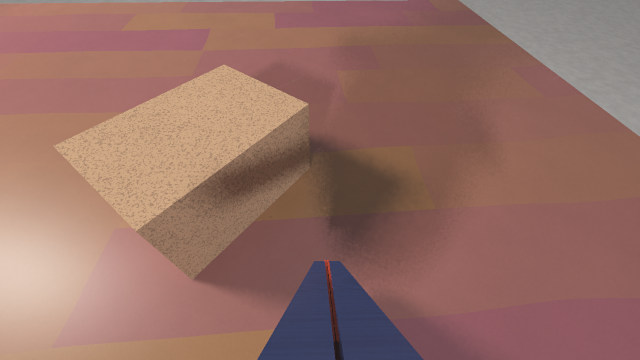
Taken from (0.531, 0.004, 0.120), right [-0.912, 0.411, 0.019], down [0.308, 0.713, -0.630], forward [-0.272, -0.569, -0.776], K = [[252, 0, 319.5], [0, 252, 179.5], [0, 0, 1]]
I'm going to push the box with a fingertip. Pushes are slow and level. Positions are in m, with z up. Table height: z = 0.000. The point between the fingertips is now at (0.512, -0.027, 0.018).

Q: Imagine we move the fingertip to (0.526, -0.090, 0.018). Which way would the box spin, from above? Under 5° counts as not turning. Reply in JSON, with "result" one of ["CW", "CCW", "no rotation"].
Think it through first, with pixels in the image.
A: The push goes from (326, 268) to (251, 172).
In the image, it goes mostly up.
The center of mass is at (209, 159). Projected to the push's height, it's at (213, 166).
The push's line passes right of the center of mass.
Pushing up, right of the center of mass, turns it counterclockwise.
Answer: {"result": "CCW"}

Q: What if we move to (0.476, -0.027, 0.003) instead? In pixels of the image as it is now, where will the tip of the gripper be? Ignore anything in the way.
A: (391, 249)

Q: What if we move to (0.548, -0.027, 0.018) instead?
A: (236, 309)

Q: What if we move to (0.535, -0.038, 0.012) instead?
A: (265, 273)

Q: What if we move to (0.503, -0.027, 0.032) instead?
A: (348, 246)
